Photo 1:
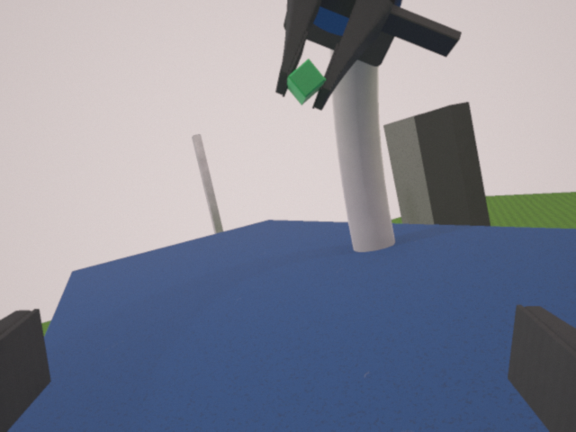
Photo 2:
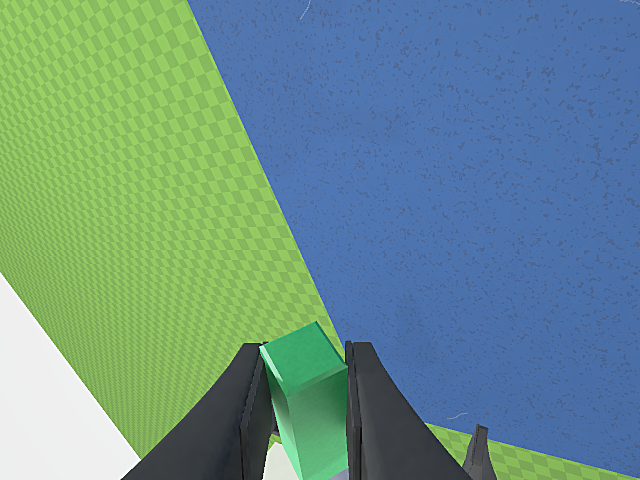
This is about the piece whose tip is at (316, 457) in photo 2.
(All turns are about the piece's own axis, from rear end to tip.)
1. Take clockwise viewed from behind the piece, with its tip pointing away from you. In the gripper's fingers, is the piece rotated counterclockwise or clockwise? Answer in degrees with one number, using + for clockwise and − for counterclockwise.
-28
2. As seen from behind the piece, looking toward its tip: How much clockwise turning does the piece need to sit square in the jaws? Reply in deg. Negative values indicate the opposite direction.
28
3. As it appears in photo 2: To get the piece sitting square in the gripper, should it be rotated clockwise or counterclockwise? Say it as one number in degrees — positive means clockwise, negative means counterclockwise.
28
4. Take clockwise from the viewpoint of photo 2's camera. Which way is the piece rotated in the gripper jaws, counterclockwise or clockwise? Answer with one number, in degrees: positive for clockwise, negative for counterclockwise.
-28
